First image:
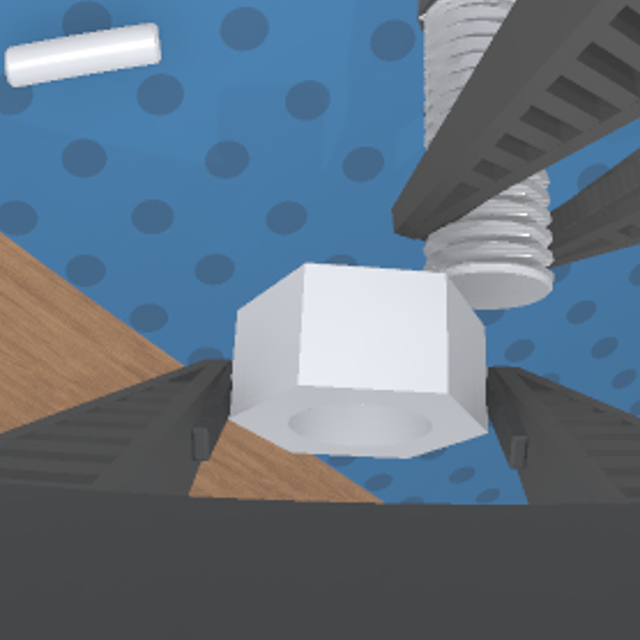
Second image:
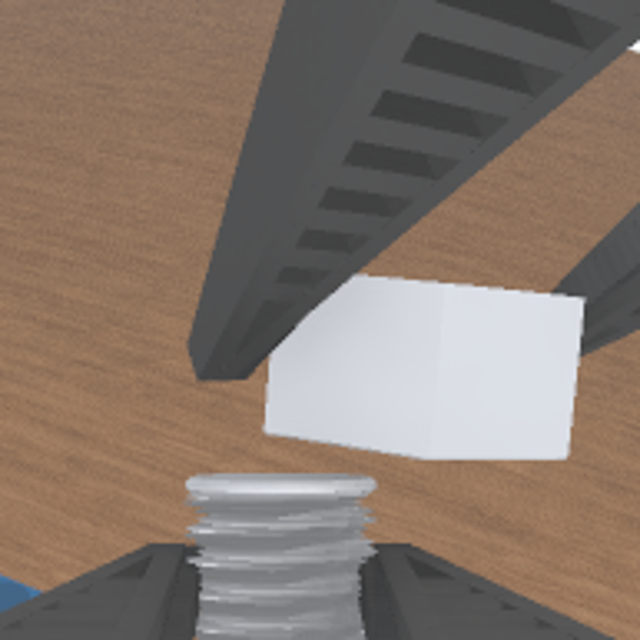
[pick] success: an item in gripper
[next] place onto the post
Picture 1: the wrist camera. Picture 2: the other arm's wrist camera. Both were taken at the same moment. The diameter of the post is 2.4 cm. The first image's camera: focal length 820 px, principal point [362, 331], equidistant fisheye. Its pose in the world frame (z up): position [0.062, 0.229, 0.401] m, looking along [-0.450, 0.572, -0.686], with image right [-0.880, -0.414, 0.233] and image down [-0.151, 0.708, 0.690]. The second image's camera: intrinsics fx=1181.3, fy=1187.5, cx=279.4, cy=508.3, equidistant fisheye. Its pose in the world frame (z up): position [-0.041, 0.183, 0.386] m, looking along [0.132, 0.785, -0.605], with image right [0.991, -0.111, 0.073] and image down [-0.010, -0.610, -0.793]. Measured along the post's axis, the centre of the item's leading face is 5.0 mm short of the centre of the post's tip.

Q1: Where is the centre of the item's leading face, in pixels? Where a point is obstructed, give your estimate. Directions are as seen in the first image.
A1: [362, 317]

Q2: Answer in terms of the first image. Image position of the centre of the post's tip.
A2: [488, 291]

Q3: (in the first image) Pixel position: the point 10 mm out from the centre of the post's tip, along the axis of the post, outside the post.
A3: [489, 346]

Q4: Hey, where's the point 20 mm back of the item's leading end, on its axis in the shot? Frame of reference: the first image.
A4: [360, 424]

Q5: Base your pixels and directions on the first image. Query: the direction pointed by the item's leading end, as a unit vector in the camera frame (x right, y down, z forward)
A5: [0.02, -0.92, 0.40]

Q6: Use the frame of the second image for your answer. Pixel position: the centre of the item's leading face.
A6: [408, 434]

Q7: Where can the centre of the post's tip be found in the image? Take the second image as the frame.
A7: [280, 476]

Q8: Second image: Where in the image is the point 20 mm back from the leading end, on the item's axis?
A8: [422, 284]

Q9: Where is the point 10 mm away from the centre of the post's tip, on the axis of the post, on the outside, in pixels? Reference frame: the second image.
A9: [280, 393]

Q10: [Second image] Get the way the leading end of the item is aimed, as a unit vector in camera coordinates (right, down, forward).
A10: [-0.08, 0.98, 0.20]

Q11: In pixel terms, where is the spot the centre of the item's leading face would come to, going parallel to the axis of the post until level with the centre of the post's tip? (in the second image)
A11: [408, 471]

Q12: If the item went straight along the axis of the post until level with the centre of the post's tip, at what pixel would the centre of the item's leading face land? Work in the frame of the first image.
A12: [363, 290]

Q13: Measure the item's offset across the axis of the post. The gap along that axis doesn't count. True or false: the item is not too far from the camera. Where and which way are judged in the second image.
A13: False

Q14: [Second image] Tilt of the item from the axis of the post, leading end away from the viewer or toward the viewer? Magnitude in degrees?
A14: Away, 7 deg

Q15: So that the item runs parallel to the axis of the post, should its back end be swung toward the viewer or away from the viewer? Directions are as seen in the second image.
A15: Away

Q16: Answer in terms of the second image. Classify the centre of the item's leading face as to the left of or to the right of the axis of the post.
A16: Right

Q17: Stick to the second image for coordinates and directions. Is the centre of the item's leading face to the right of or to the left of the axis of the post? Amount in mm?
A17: Right, 16 mm
